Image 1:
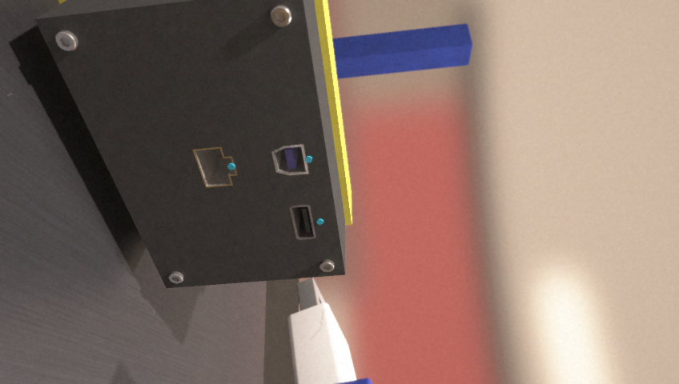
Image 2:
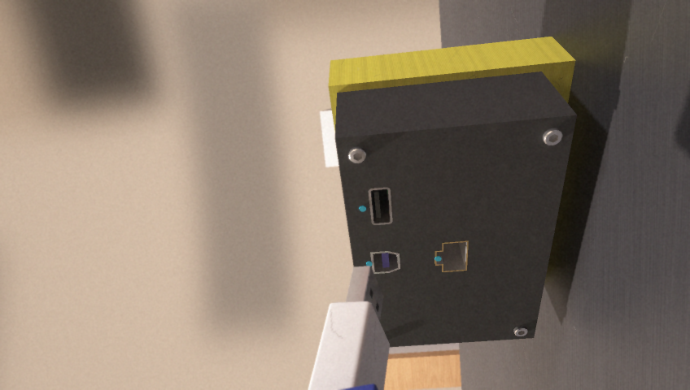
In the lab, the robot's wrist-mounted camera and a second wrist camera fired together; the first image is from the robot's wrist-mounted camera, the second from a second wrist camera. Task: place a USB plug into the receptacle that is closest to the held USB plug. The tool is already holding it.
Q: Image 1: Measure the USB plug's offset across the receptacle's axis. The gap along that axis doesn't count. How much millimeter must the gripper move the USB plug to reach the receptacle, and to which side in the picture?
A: 4.4 mm to the left
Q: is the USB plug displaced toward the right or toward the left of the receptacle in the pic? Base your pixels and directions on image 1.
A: toward the right
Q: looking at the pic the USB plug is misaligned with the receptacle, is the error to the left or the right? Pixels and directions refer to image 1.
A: to the right
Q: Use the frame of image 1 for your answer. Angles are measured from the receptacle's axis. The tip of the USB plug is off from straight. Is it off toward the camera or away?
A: away
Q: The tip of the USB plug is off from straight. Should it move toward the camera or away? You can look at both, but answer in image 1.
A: toward
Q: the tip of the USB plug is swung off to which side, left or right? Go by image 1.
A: left
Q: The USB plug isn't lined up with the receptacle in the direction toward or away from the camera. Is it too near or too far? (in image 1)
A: Too near
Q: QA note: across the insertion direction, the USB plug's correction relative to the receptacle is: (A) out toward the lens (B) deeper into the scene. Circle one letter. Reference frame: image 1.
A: B
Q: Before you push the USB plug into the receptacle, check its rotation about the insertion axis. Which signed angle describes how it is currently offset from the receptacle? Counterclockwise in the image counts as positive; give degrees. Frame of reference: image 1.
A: +11°
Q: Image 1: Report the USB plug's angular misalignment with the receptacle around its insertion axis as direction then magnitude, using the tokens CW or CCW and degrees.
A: CCW 11
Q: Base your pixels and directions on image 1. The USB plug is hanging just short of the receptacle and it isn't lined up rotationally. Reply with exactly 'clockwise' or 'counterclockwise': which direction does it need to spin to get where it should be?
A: clockwise
